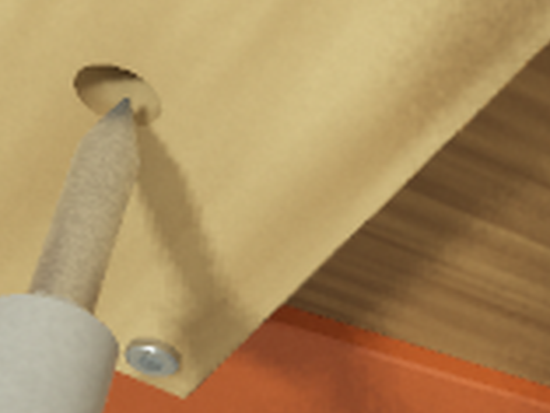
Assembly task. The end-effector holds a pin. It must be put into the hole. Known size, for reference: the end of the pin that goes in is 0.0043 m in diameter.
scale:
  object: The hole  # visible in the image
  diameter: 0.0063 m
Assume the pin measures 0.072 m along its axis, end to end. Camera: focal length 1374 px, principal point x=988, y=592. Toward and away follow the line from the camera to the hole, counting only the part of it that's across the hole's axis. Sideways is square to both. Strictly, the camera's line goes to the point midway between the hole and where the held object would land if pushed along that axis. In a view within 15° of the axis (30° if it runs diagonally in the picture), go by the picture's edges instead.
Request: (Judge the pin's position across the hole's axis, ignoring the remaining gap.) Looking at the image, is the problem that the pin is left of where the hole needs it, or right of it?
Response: It's right of it.
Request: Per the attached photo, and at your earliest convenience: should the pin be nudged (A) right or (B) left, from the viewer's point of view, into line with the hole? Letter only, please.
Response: B
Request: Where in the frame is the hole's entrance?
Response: x=118, y=96
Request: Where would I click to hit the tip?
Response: x=126, y=100
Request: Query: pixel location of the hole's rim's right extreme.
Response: x=161, y=113
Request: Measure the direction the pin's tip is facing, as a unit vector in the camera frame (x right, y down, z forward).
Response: [-0.09, -0.86, 0.50]
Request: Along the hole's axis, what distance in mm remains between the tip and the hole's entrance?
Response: 0.2 mm
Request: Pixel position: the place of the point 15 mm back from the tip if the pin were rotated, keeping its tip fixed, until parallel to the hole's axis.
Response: x=83, y=232
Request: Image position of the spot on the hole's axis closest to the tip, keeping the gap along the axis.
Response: x=118, y=97
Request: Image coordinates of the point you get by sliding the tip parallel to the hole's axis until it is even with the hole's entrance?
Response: x=127, y=99
